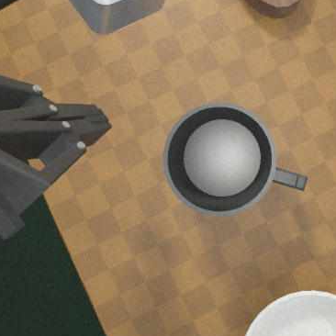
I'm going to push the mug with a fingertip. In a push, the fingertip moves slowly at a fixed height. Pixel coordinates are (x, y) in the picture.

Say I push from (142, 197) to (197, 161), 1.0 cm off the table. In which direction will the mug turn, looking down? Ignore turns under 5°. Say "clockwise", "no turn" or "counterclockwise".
clockwise
